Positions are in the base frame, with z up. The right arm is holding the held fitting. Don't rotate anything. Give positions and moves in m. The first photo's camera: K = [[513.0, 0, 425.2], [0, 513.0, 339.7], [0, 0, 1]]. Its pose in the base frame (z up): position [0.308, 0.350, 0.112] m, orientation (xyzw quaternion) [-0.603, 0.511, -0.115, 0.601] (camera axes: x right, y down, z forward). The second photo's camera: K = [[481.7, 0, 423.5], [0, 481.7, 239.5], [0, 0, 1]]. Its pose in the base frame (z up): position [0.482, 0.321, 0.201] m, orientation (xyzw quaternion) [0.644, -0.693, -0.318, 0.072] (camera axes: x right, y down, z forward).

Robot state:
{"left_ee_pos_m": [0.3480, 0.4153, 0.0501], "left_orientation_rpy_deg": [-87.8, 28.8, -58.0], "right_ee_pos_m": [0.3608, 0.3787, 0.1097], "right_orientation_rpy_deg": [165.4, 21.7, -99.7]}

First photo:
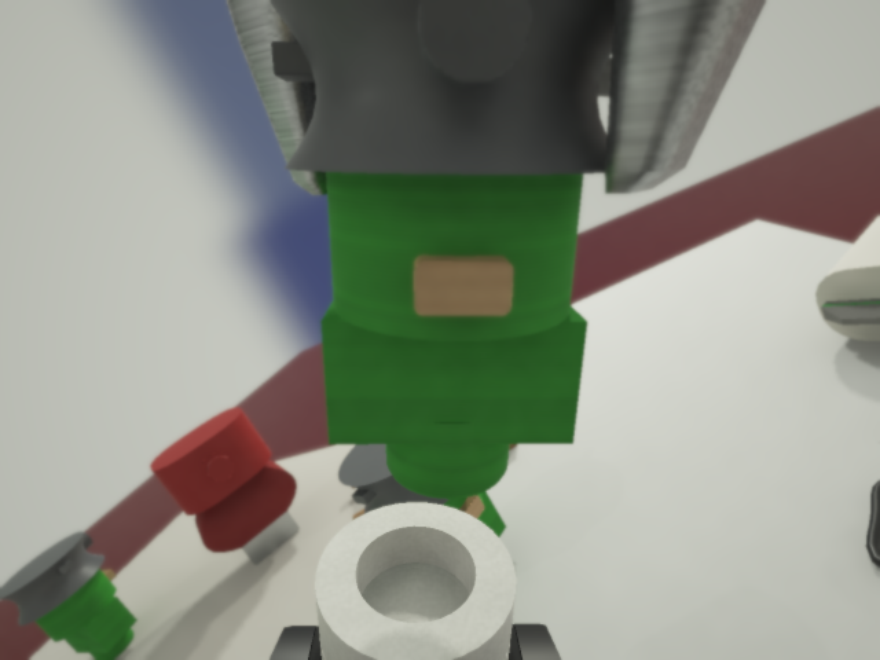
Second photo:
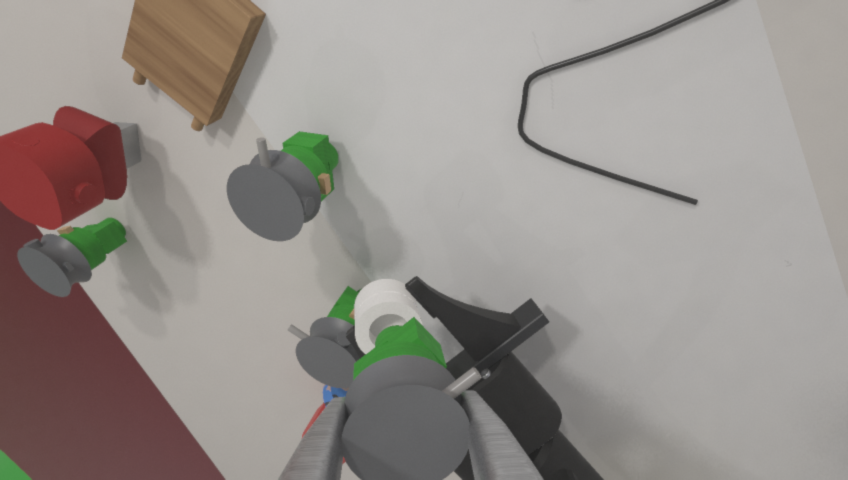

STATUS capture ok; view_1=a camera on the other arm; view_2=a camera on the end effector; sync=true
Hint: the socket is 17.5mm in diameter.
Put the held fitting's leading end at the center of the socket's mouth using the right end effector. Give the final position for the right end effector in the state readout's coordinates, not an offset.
[0.3538, 0.3883, 0.0970]
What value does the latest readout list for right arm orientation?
[165.4, 21.7, -99.7]
